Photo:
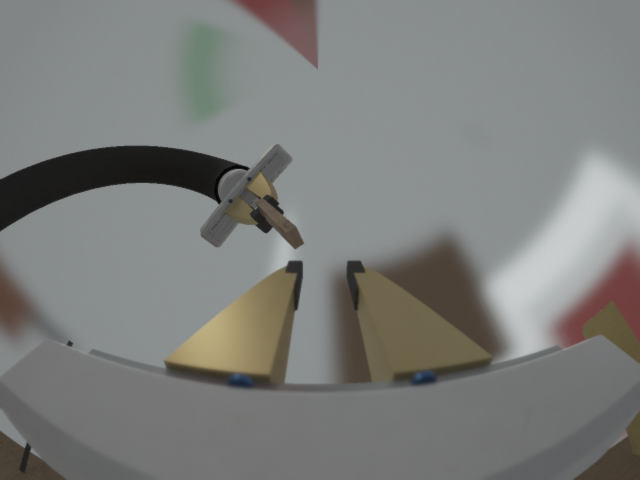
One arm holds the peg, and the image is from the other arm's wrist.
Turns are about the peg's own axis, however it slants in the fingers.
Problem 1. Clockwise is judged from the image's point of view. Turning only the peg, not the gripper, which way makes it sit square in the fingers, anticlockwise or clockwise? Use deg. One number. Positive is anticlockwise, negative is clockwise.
19
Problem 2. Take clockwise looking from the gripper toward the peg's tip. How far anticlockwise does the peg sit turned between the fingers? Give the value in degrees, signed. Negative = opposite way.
19
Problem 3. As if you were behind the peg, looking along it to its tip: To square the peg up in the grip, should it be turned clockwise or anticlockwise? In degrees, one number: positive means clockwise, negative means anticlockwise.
19
